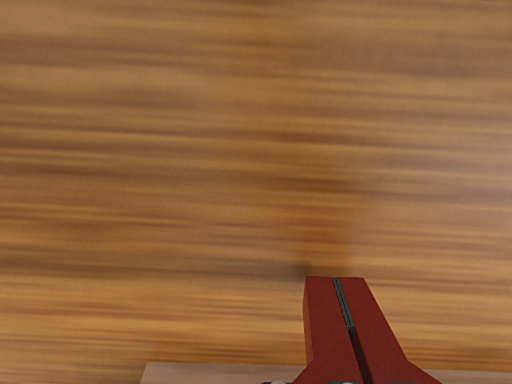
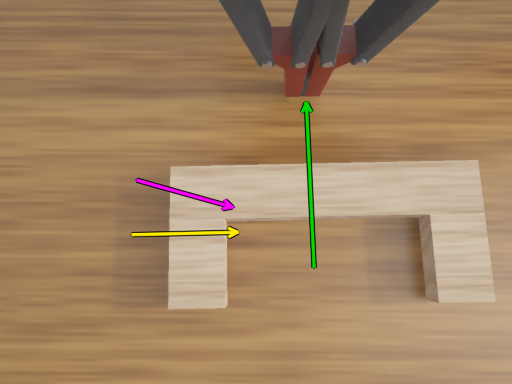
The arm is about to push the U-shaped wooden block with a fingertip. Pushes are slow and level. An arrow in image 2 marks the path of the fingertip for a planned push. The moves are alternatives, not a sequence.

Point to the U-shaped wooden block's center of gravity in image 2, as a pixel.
(324, 215)

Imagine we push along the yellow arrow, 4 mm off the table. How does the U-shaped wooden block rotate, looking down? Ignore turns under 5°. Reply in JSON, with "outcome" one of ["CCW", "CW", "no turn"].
{"outcome": "no turn"}

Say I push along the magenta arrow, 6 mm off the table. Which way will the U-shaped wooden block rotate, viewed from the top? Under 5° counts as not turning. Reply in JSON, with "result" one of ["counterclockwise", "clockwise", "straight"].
{"result": "straight"}
